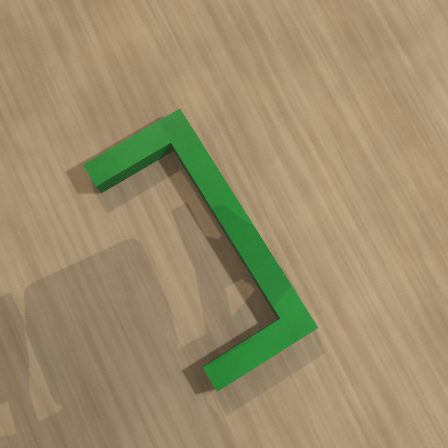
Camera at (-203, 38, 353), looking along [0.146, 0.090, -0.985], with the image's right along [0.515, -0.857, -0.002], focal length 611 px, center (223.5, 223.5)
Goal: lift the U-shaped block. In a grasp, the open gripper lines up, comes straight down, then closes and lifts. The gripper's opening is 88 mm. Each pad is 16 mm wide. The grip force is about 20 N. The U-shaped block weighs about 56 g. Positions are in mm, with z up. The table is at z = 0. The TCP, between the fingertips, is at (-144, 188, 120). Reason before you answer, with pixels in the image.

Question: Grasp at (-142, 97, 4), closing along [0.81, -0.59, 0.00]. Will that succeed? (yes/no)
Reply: Open fingertips: (122, 216) and (261, 159)
Their height above the table: 4 mm
Way in: clear.
The fingers overlap it by 13 mm from their tips.
Width at the pads: 18 mm
Once gripped, the pads press on it head-on.
Weight: about 56 g
Center of mass: (216, 235), 33 mm horizontally from the middle of where it's gripped
The pads can hold that.
Answer: yes
